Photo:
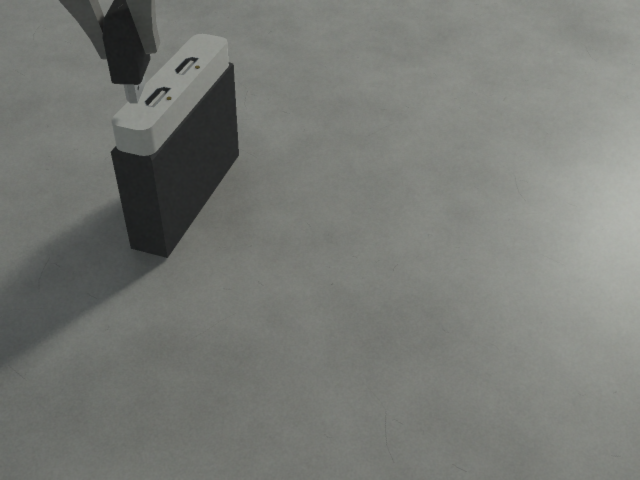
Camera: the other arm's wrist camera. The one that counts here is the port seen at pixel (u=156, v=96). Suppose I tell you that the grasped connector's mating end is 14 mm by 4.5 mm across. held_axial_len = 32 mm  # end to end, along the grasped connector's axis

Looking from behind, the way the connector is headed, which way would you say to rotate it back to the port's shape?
Clockwise.

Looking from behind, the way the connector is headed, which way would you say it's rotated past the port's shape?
Counterclockwise.

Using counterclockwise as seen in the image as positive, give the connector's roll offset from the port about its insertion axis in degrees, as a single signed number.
16

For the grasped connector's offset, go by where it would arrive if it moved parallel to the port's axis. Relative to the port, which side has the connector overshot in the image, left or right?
Left

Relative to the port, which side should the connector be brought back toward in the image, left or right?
Right

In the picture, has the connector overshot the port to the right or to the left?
It has overshot to the left.

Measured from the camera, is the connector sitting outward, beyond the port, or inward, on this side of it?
Inward
